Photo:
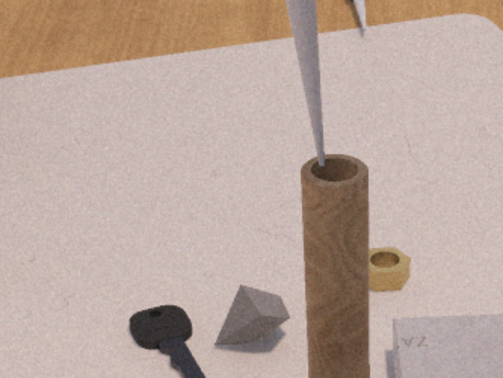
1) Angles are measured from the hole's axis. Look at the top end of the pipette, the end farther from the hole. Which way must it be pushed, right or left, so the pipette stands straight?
Right
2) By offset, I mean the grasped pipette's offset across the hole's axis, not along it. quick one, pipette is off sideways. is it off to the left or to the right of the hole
to the left
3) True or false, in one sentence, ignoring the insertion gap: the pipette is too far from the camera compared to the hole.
True, it is too far from the camera.
